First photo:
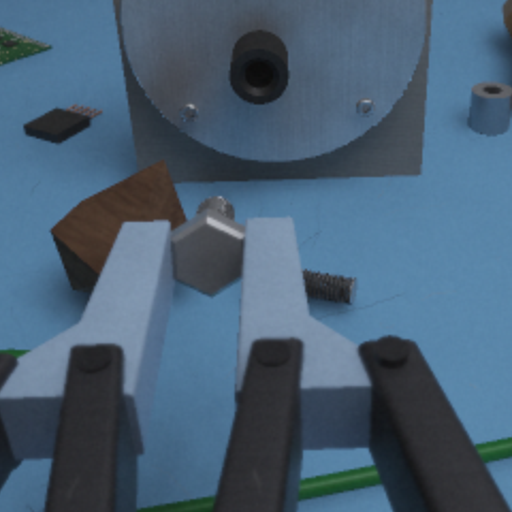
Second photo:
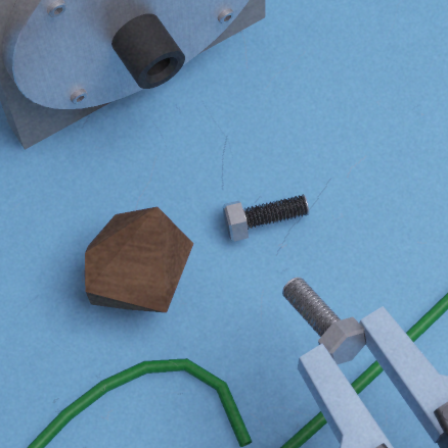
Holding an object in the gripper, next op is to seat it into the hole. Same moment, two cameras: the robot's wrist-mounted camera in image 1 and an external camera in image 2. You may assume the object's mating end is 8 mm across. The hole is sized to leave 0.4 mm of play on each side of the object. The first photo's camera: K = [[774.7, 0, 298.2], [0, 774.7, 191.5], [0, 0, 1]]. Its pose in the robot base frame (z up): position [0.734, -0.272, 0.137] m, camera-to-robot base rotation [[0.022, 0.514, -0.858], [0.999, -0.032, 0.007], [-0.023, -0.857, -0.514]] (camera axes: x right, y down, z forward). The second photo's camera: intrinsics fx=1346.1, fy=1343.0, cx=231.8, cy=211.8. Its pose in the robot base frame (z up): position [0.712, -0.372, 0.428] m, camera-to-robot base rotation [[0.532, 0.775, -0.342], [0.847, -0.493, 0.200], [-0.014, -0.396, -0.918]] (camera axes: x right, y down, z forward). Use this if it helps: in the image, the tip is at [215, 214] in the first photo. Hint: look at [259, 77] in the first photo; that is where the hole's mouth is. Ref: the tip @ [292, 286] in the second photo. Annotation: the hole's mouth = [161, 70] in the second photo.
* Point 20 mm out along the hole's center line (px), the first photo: [257, 104]
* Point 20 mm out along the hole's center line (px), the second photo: [193, 116]
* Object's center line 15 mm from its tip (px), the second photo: [322, 319]
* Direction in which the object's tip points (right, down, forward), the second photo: [-0.55, -0.60, 0.59]
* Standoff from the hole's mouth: 87.0 mm
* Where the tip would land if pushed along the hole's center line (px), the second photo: [142, 69]
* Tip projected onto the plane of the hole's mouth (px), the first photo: [236, 57]
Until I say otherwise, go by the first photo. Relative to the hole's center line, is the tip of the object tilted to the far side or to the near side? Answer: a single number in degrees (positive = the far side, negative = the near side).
18
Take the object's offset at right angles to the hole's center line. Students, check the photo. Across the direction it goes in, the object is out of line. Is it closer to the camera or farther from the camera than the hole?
Closer
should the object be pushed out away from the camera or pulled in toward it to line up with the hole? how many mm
pushed out away from the camera, 5.5 mm
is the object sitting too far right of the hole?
no
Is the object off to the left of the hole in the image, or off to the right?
It's off to the left.
